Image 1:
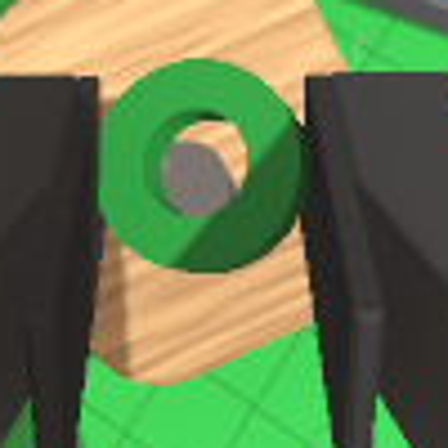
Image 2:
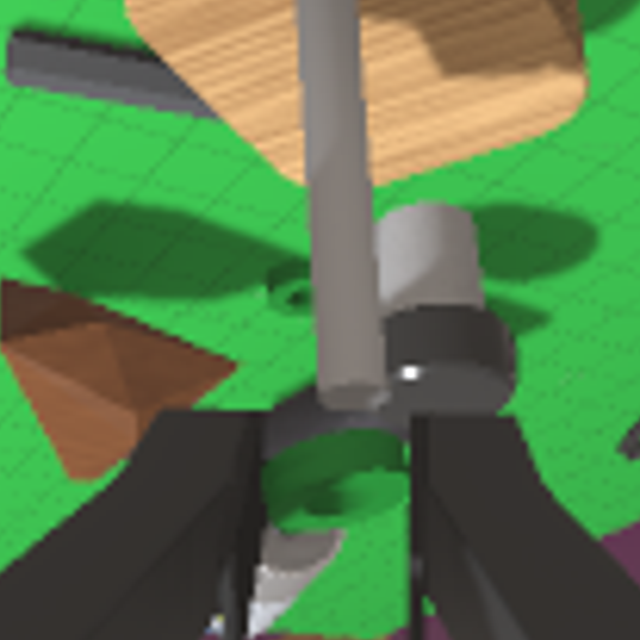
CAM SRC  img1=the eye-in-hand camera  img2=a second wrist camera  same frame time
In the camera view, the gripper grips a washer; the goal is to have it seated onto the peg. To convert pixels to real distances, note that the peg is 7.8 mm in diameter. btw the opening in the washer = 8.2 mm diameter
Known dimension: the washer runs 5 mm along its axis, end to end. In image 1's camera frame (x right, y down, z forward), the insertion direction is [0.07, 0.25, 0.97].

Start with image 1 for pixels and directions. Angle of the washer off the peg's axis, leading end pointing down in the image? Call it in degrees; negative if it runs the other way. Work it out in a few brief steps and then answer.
Leading end at (211, 170)
10 mm back along its center line: (175, 153)
If it were straight, that would be at (198, 151)
The difference has a component of 0.9 px down in the image
At about 13.93 px/mm, that's 0.9 / 13.93 = 0.1 mm
Its back end leans asin(0.1 / 10) = 1° that way, so its leading end points up in the image
Final answer: -1

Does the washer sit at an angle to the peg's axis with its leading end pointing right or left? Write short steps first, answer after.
Leading end at (211, 170)
10 mm back along its center line: (175, 153)
If it were straight, that would be at (198, 151)
The difference has a component of 23.2 px left
At about 13.95 px/mm, that's 23.2 / 13.95 = 1.7 mm
Its back end leans asin(1.7 / 10) = 10° that way, so its leading end points right
Final answer: right

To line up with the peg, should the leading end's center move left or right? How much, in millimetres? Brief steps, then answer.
Leading end at (211, 170), peg at (184, 184)
Gap along the axis ≈ 7.4 mm
Pushed straight on, it lands at (218, 182)
Its miss has a component of 33.4 px right
Scale that way ≈ 11.44 px/mm
Offset = 33.4 / 11.44 = 2.9 mm
Final answer: left, 2.9 mm
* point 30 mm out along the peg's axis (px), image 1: (130, 121)
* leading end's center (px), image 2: (331, 460)
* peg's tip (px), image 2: (353, 397)
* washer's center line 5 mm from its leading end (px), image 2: (341, 501)
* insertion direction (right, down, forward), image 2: [-0.07, -0.93, 0.35]
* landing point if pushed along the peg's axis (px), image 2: (327, 399)
